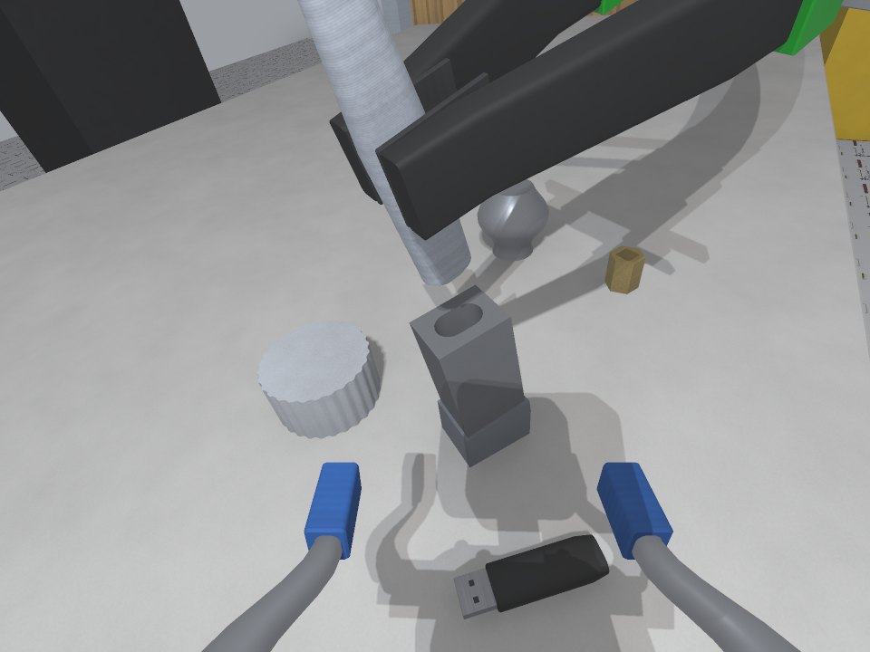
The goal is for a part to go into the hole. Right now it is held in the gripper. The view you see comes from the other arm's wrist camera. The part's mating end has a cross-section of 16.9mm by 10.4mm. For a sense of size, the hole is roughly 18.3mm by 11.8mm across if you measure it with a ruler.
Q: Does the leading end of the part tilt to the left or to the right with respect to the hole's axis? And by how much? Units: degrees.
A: 4 degrees right

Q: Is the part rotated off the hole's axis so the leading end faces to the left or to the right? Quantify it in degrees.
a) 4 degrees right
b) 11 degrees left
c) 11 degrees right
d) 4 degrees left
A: a

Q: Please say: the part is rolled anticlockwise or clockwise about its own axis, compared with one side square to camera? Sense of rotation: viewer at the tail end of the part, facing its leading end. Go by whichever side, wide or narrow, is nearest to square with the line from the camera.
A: anticlockwise

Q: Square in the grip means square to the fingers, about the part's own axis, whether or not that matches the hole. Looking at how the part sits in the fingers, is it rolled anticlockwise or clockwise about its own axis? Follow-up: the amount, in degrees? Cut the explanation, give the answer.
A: 6 degrees clockwise

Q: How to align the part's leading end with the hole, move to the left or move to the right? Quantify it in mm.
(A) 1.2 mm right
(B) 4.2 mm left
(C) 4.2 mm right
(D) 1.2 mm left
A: D

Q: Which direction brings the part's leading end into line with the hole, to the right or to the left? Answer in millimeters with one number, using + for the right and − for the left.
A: -1.2

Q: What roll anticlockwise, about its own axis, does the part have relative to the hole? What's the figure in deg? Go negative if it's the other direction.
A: 0

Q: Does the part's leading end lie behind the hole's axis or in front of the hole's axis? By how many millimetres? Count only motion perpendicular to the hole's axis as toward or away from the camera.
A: 1.1 mm in front

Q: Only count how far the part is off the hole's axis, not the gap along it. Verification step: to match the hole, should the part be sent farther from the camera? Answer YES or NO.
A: YES

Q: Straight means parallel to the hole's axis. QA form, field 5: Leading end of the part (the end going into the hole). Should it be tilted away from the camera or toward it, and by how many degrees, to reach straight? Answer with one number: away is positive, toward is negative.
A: -14°

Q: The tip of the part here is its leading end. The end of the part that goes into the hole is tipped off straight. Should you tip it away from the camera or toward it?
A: toward
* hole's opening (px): [458, 319]
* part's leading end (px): [448, 273]
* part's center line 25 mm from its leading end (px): [426, 219]
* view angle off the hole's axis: 45 degrees
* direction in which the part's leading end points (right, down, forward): [0.26, 0.47, 0.84]
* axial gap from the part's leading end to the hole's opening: 22.1 mm
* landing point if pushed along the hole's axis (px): [462, 320]
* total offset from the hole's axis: 1.7 mm
